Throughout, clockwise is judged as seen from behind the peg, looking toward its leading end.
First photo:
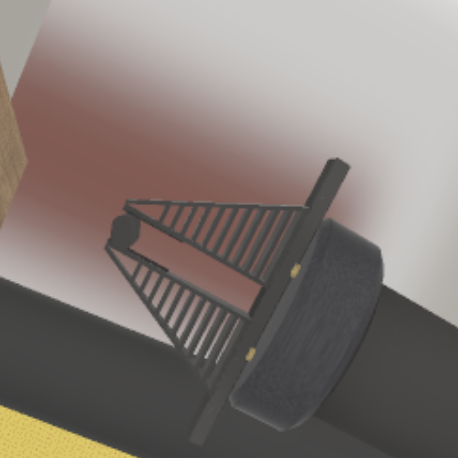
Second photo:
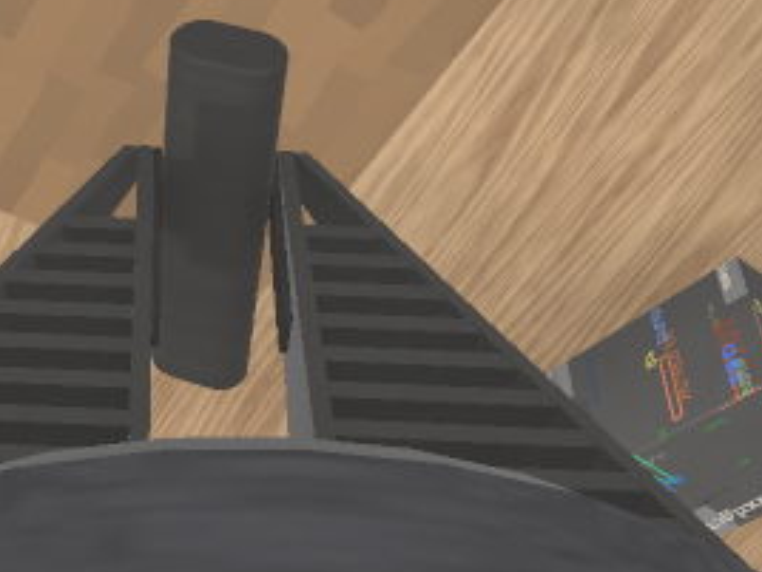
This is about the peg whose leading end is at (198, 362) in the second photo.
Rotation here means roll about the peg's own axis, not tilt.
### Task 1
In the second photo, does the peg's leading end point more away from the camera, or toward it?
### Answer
Away

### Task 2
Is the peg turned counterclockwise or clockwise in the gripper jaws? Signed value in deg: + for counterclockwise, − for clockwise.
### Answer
-19

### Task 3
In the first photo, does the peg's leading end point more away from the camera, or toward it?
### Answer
Toward
